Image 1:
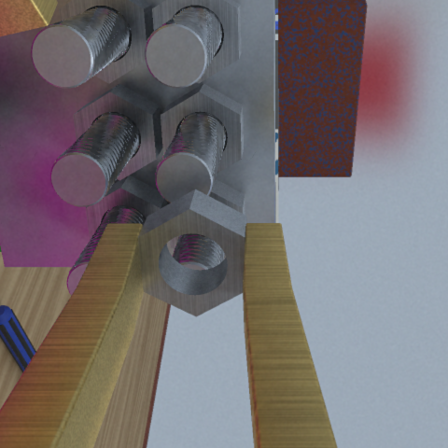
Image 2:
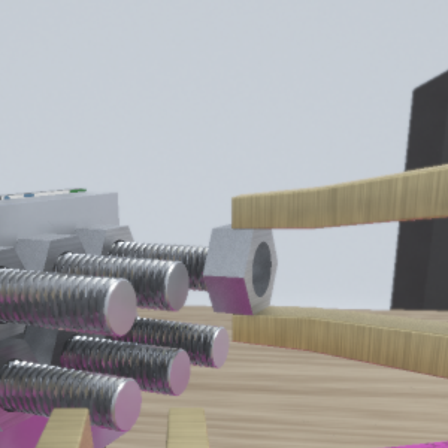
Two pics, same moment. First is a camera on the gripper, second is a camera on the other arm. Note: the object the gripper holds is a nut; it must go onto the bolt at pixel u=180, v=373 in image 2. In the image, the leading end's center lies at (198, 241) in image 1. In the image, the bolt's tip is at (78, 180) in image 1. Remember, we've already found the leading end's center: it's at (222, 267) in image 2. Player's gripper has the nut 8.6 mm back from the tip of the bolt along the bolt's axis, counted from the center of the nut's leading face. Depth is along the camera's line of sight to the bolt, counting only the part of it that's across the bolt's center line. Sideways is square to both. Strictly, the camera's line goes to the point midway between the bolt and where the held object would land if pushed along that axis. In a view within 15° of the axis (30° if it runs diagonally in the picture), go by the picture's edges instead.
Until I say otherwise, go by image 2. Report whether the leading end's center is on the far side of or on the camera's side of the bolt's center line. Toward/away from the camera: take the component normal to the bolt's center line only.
far side
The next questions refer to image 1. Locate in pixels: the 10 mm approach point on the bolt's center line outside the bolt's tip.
(67, 194)
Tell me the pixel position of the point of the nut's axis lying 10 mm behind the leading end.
(194, 258)
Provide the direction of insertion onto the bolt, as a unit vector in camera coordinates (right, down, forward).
[0.02, -0.42, 0.91]
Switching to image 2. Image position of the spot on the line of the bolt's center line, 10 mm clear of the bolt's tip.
(208, 377)
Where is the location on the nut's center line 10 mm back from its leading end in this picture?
(251, 269)
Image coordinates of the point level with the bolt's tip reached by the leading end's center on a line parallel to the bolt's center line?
(198, 265)
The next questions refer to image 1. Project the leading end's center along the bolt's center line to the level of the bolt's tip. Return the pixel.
(202, 228)
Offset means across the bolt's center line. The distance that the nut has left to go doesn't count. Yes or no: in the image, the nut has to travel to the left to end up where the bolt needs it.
Yes
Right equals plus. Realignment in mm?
-35.0 mm
